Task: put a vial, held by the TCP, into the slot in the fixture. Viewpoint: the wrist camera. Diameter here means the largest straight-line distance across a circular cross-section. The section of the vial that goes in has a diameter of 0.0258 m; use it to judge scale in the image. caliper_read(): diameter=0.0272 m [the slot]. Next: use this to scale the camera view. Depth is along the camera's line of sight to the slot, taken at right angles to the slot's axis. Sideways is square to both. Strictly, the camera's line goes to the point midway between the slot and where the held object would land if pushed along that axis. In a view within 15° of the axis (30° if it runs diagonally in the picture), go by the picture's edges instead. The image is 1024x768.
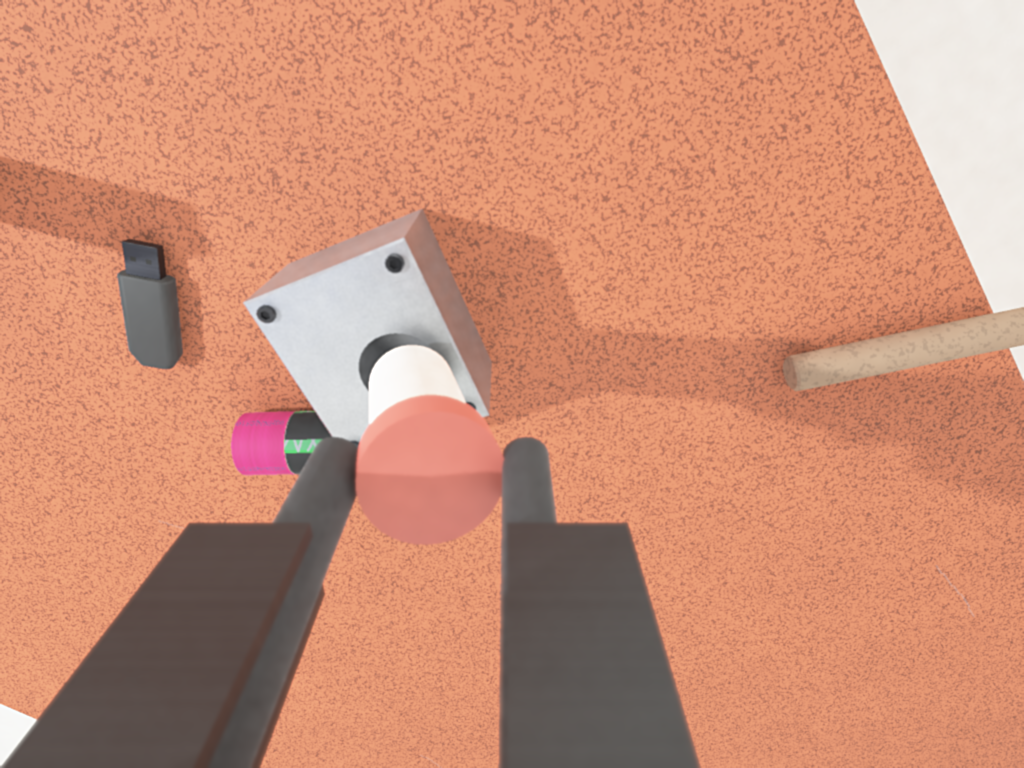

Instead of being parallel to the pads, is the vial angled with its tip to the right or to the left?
left
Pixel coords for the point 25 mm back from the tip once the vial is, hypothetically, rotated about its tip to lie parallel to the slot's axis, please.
[397, 429]
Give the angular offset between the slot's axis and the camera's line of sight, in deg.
30 deg
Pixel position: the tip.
[411, 384]
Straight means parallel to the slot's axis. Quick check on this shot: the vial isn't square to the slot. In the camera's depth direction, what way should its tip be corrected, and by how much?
Toward the camera, 14°
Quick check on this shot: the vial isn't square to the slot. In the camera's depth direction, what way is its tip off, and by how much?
Away from the camera, 14°
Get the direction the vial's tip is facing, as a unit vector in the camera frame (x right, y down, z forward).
[-0.23, -0.32, 0.92]
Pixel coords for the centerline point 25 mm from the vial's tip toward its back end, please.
[418, 413]
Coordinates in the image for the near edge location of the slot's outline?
[411, 335]
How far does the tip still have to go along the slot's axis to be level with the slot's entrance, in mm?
7.9 mm
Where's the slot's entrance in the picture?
[400, 371]
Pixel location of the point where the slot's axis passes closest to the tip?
[396, 383]
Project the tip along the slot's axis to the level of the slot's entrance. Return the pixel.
[415, 372]
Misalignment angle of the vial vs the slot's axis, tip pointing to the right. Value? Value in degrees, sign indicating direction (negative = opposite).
-9
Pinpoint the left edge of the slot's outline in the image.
[359, 358]
